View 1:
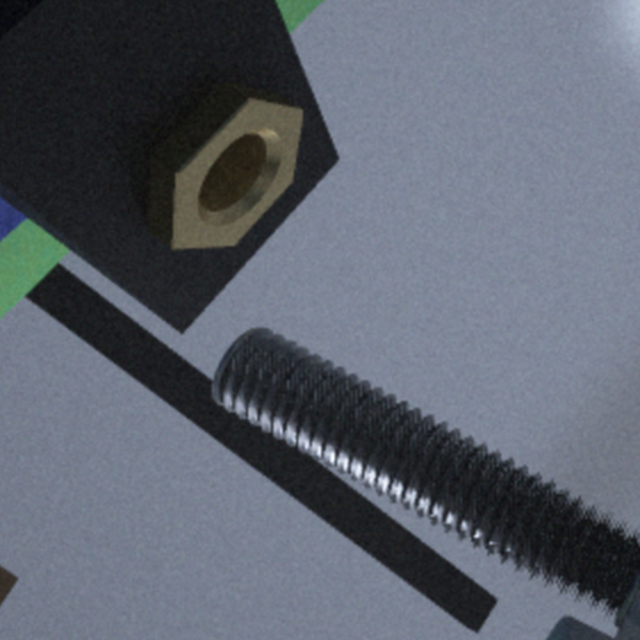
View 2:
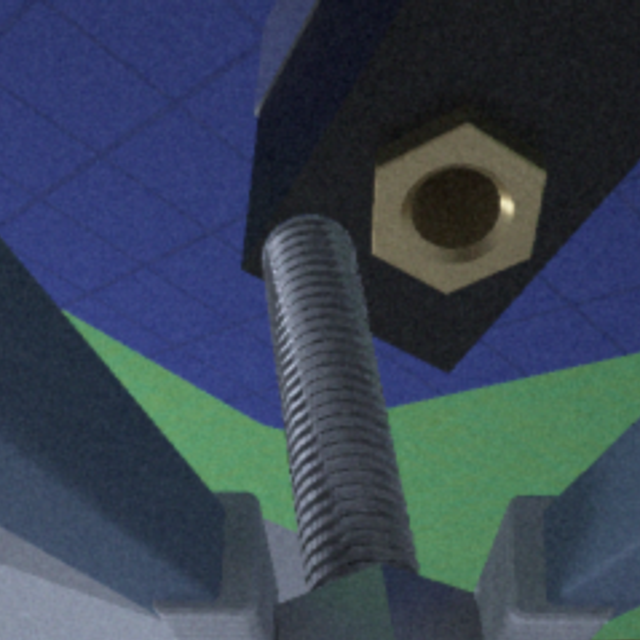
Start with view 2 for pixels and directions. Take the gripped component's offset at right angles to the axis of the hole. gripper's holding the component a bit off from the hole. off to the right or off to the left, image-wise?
to the left

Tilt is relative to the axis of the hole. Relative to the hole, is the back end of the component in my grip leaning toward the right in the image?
Yes

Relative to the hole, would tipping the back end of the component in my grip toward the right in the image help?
No

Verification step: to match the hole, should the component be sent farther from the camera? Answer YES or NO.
YES
